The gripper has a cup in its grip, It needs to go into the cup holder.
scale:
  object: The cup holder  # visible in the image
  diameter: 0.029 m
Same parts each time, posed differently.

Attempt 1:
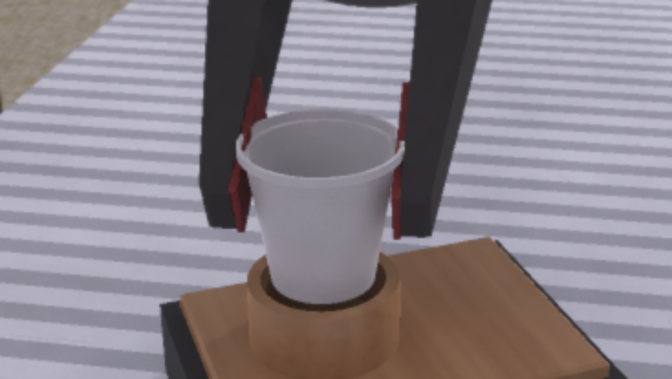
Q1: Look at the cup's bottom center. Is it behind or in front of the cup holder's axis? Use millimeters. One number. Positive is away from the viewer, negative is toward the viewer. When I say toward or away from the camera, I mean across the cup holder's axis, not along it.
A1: 0.0
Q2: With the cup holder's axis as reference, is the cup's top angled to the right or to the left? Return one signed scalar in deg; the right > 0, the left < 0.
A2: 0
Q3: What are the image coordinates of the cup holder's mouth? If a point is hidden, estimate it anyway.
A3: (323, 277)

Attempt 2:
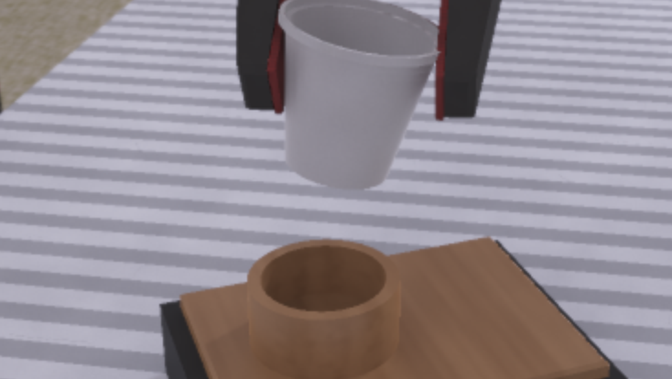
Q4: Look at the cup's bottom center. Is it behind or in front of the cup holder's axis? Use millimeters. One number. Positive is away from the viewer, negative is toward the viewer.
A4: 6.1
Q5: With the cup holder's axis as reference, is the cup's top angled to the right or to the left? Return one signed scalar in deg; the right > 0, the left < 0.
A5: 11
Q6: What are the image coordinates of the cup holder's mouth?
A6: (323, 277)
